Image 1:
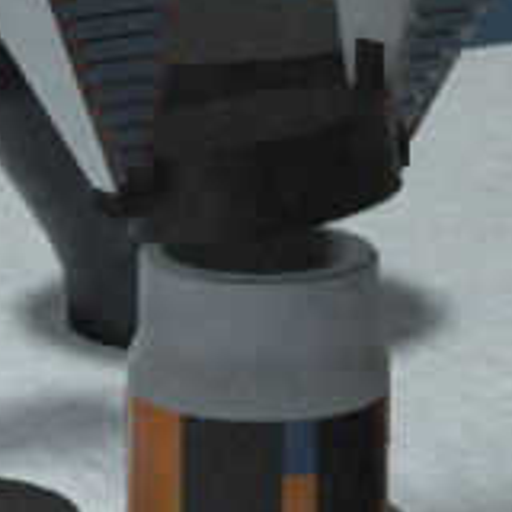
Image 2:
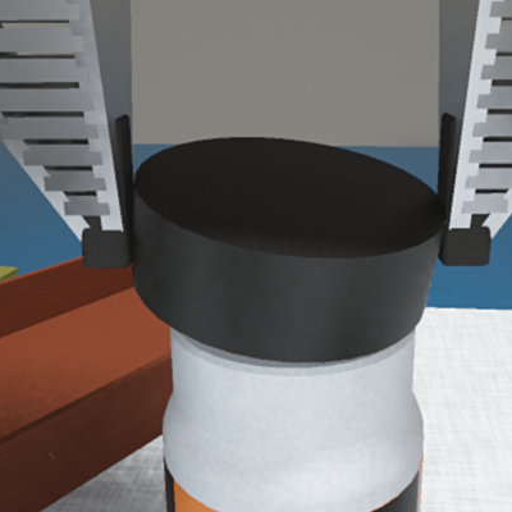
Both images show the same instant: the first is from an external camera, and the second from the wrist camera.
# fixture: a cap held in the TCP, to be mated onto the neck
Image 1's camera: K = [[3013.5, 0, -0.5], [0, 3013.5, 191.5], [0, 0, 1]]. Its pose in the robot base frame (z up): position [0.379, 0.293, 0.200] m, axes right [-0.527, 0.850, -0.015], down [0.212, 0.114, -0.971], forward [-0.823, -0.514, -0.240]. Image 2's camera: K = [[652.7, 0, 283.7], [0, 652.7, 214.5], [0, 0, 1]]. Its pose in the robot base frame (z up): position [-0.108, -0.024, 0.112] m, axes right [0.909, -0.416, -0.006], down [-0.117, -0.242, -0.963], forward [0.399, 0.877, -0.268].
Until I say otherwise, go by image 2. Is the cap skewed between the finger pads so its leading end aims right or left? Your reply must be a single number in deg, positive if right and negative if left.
-7
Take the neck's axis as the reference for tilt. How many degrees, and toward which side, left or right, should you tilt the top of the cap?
7 degrees, left
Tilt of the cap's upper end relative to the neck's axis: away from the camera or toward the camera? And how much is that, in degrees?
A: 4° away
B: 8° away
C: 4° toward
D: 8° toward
D
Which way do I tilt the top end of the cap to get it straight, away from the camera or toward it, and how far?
Away from the camera, 8 degrees
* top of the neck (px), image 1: (258, 248)
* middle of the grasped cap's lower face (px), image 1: (265, 207)
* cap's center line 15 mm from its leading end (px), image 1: (250, 122)
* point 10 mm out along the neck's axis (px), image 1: (259, 191)
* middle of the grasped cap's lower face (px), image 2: (280, 274)
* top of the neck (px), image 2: (292, 310)
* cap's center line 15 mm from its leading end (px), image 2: (291, 189)
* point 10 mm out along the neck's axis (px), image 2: (292, 254)
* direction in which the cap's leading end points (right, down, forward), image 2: [-0.11, 0.91, 0.40]
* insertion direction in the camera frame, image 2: [0.01, 0.96, 0.27]
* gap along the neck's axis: 6.7 mm
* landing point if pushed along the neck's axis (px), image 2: (280, 312)
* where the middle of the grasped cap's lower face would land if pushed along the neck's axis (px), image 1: (265, 245)
